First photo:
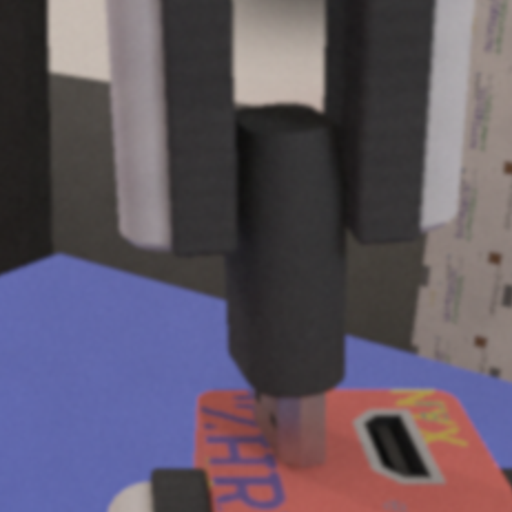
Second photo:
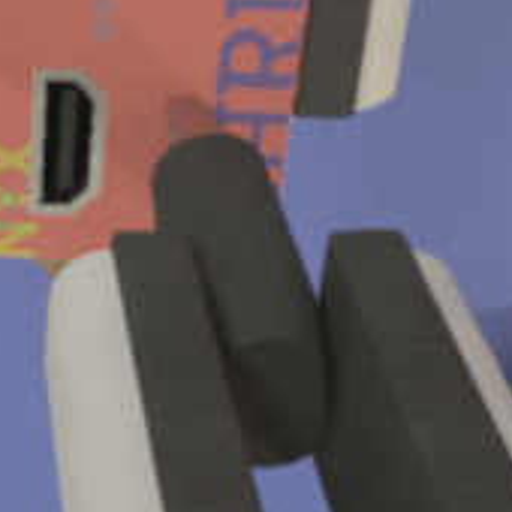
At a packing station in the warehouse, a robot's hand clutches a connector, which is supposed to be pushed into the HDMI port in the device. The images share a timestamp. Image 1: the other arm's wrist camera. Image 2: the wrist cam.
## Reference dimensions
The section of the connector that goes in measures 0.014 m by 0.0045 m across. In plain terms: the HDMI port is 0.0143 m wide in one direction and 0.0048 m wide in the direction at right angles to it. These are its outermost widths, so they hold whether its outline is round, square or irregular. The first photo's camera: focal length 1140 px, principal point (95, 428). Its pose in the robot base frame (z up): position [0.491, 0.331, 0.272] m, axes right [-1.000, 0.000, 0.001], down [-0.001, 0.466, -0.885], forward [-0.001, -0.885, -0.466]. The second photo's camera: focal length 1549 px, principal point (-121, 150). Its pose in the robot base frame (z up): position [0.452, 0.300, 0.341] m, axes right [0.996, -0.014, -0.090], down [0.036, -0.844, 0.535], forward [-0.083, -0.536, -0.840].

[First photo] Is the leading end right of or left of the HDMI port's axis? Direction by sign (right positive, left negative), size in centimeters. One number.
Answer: -1.2
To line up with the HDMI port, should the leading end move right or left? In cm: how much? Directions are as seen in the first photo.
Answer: Right, 1.2 cm
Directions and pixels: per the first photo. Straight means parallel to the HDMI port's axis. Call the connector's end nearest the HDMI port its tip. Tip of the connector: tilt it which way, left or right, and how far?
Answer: 5° to the left
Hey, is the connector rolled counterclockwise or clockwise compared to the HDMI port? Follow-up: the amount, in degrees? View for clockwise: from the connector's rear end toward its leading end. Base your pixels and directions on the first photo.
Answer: Counterclockwise, 8°
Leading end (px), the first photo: (285, 439)
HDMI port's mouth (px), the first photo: (394, 444)
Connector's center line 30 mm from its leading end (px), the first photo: (281, 177)
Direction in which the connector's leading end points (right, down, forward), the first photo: [0.09, 0.89, 0.45]
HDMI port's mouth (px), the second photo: (67, 144)
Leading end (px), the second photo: (192, 153)
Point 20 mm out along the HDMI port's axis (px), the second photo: (70, 261)
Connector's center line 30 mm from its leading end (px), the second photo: (255, 355)
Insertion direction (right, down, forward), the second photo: [0.09, -0.52, 0.85]
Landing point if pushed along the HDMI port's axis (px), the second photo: (191, 151)
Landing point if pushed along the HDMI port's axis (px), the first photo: (285, 443)
